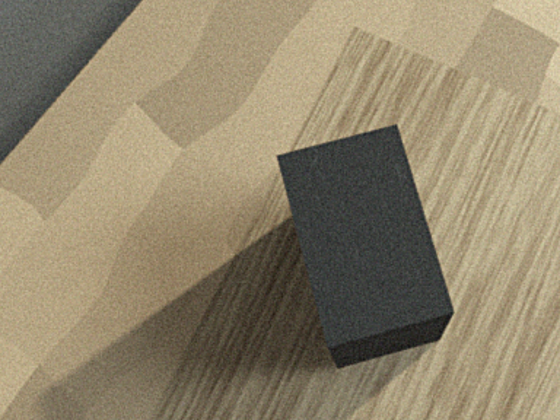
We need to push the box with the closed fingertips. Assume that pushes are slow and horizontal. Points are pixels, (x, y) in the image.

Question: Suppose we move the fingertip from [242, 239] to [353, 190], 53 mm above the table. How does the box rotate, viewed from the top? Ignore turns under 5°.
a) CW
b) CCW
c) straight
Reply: a
